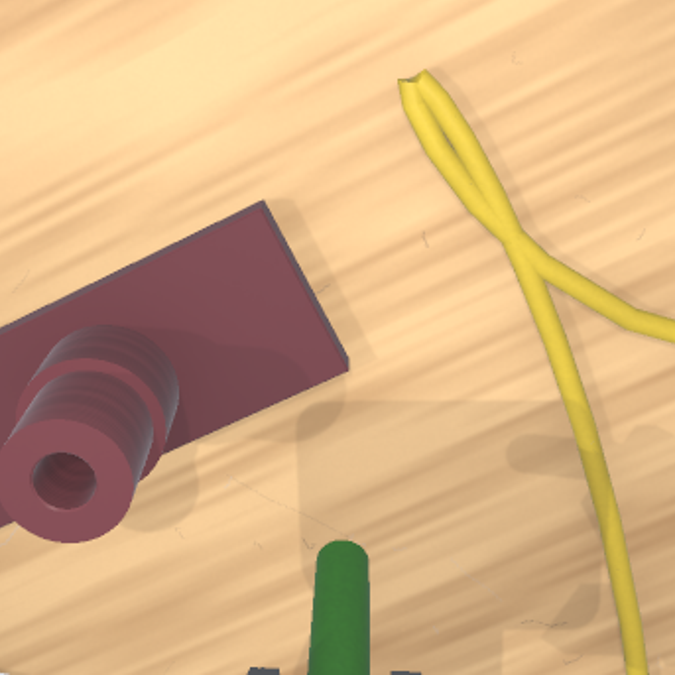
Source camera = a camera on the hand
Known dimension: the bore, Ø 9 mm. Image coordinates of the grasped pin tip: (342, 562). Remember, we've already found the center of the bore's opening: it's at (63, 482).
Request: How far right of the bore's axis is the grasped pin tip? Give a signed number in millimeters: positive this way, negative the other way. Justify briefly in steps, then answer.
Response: Tip at (342, 562), bore at (63, 482)
Gap along the axis ≈ 1.6 mm
Pushed straight in, it lands at (342, 555)
Its miss has a component of 287.9 px right
Scale that way ≈ 7.1 px/mm
Offset = 287.9 / 7.1 = 40.5 mm
Final answer: 40.5
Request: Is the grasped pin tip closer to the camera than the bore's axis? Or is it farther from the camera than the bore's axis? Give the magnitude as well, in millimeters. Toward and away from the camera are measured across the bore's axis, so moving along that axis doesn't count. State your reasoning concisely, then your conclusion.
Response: Tip at (342, 562), bore at (63, 482)
Gap along the axis ≈ 1.6 mm
Pushed straight in, it lands at (342, 555)
Its miss has a component of 15.7 px farther from the camera
Scale that way ≈ 6.17 px/mm
Offset = 15.7 / 6.17 = 2.5 mm
Final answer: farther, 2.5 mm
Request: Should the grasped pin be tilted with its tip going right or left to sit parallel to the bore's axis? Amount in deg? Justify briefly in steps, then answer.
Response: Tip at (342, 562)
10 mm back along its center line: (340, 611)
If it were straight, that would be at (343, 612)
The difference has a component of 3.0 px left
At about 7.68 px/mm, that's 3.0 / 7.68 = 0.4 mm
Its tail end leans asin(0.4 / 10) = 2° that way, so its tip points right
Final answer: left, 2 deg
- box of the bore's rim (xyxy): [32, 453, 95, 510]
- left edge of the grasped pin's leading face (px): (316, 556)
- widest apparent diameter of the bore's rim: 65 px
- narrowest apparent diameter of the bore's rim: 55 px
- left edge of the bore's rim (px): (32, 476)
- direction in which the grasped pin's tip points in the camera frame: [0.07, -0.26, 0.96]
